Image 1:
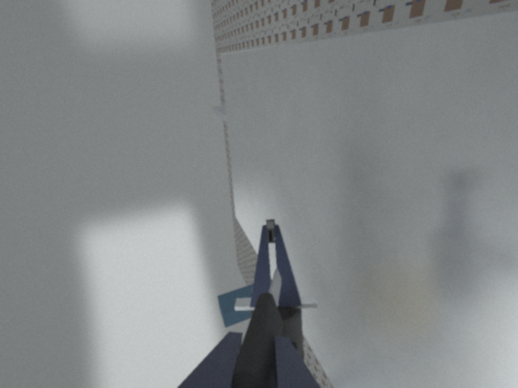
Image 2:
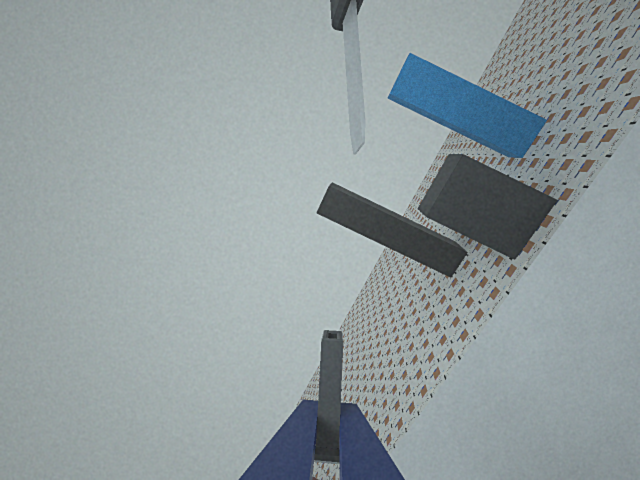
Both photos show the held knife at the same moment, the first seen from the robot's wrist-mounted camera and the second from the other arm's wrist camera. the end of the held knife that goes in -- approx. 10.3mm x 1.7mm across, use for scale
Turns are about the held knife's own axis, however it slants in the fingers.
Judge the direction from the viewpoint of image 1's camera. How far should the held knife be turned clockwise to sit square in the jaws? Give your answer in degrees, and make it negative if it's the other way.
+25

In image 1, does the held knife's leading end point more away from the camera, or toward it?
away

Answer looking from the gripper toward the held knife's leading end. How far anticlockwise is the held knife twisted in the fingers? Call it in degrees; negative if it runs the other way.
+25

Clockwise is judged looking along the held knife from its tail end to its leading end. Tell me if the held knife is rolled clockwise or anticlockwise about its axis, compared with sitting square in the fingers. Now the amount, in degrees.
anticlockwise, 25°

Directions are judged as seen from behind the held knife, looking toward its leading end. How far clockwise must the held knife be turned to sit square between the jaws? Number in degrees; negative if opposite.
+25
